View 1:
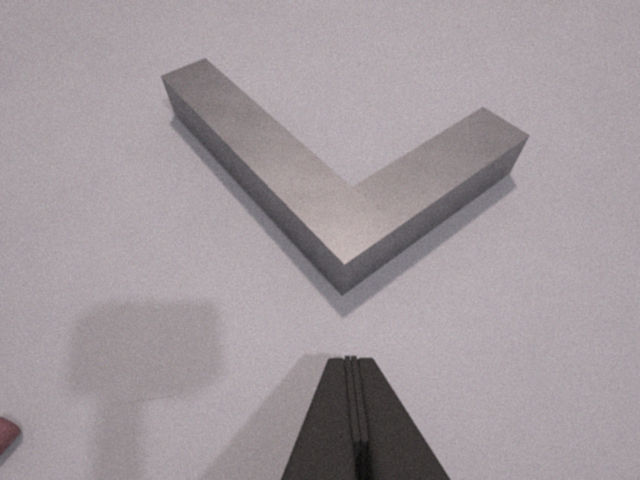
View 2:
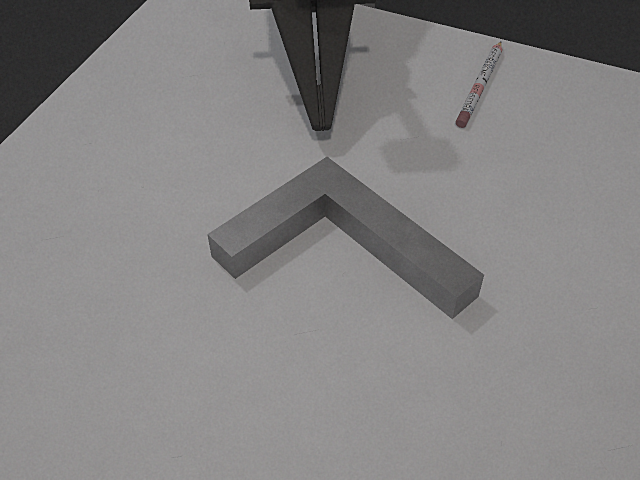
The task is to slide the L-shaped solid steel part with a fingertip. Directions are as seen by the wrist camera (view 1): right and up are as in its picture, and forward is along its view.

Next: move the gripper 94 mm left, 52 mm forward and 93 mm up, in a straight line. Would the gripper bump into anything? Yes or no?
No
